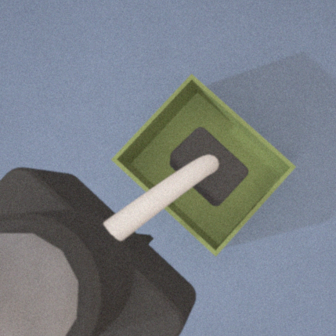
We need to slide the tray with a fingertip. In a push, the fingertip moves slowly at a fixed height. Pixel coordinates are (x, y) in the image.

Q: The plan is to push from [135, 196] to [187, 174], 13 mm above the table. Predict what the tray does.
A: It slides along with almost no turn.
